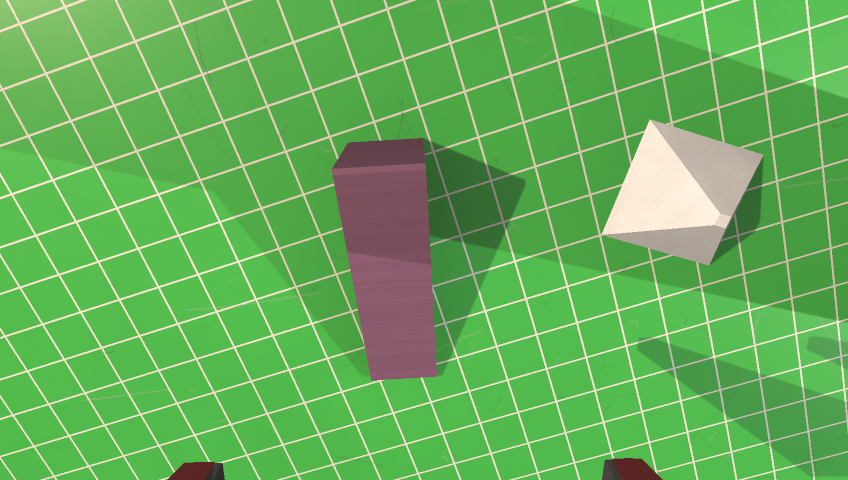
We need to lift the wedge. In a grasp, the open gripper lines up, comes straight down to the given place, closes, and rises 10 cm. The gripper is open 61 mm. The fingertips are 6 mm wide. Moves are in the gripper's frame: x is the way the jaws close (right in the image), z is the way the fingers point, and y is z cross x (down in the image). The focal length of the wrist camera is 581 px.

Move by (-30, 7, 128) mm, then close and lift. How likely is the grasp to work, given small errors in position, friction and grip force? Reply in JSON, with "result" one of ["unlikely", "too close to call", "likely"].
{"result": "unlikely"}

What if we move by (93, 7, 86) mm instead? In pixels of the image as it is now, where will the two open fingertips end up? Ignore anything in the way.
(617, 292) and (813, 292)

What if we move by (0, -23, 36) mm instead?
(266, 260) and (561, 259)

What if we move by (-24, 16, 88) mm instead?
(237, 316) and (433, 315)
